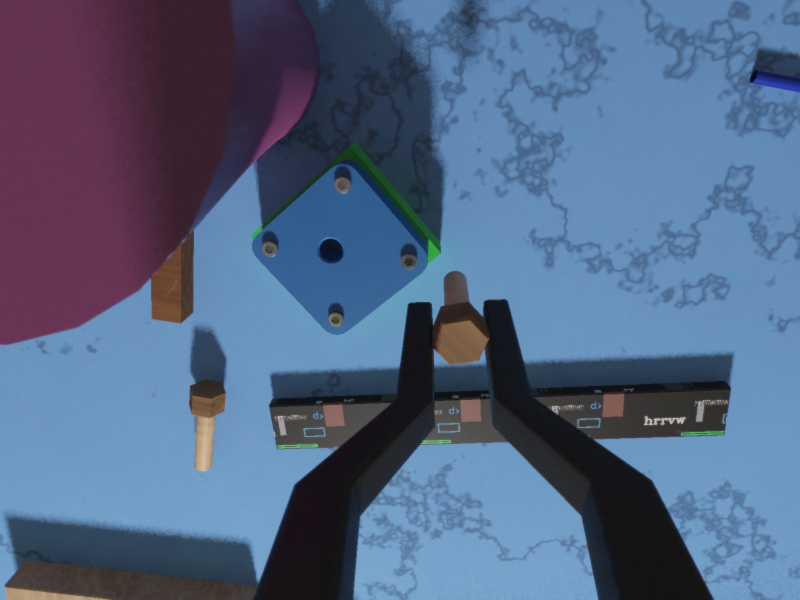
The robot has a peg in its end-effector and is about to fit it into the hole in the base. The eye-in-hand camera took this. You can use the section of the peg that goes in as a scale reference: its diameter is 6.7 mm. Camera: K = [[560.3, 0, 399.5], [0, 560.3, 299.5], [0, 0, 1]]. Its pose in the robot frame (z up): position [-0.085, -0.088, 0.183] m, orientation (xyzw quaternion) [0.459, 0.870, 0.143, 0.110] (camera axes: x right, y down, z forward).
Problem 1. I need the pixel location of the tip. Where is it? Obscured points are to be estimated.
[455, 280]

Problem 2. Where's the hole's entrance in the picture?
[330, 250]

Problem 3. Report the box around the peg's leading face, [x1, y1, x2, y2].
[445, 272, 464, 288]

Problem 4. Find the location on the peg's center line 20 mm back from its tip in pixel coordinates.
[457, 312]

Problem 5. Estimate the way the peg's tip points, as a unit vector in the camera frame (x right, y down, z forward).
[0.05, -0.43, 0.90]

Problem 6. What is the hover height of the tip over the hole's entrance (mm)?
7

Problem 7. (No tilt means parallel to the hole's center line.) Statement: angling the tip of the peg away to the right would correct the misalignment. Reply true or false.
true

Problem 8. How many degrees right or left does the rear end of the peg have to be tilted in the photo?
1.5° left.

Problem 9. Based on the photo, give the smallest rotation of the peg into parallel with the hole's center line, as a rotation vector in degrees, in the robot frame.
[3, -4, 0]

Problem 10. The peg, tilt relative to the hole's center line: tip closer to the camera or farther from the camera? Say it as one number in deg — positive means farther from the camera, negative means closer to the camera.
-4.8

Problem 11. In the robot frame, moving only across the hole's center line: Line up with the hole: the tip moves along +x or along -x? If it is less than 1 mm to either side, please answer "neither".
+x

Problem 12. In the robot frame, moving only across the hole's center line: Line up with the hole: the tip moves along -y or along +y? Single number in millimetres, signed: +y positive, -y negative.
-34

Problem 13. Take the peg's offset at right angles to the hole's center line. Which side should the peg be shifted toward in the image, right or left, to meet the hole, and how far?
Left, 37 mm

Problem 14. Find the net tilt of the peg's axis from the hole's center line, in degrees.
5.0
